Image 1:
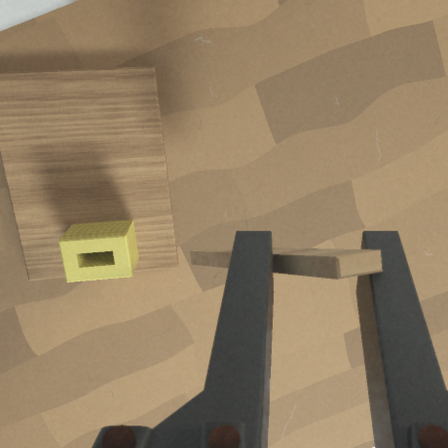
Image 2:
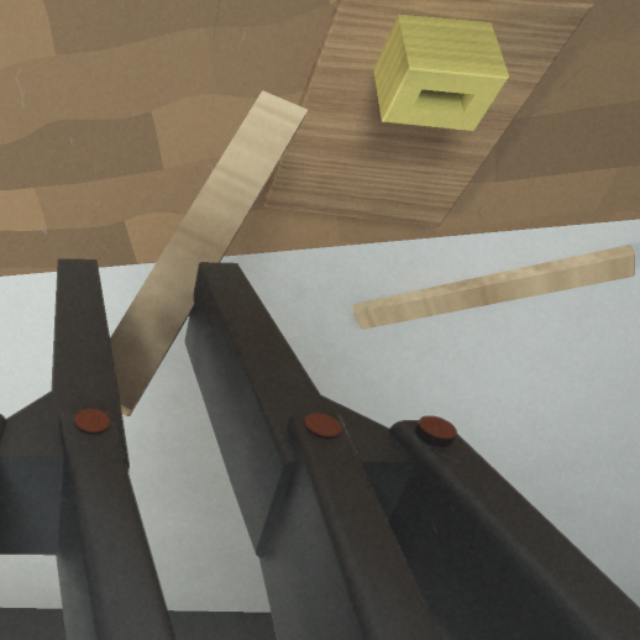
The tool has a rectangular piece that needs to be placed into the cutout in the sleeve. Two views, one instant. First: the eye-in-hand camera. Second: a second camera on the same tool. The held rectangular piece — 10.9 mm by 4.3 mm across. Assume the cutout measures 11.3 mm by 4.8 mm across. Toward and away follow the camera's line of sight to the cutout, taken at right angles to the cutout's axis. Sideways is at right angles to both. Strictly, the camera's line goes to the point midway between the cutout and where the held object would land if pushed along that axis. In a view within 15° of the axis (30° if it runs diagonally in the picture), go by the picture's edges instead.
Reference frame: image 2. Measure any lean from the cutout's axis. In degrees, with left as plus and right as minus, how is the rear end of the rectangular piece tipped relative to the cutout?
+26°

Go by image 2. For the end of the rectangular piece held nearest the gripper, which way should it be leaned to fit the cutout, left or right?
right

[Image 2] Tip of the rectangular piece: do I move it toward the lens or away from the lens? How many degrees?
Away from the lens, 2°

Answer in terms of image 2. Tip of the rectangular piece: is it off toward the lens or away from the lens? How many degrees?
Toward the lens, 2°
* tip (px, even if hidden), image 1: (206, 255)
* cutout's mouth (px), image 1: (95, 259)
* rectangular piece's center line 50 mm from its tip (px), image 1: (283, 259)
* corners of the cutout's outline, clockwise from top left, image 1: (76, 253), (112, 250), (115, 264), (78, 267)
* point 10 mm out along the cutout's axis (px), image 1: (90, 269)
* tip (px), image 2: (283, 105)
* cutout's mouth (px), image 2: (443, 101)
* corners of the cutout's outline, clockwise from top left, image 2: (421, 89), (475, 94), (463, 112), (412, 107)
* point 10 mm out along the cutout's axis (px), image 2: (449, 130)
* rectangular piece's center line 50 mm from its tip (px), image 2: (178, 279)
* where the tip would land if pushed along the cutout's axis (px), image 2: (282, 86)
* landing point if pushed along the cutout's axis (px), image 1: (205, 249)

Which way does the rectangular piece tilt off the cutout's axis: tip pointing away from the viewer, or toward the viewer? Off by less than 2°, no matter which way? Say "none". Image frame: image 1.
away

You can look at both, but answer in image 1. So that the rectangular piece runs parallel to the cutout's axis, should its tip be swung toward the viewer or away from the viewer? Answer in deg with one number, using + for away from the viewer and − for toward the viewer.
-22
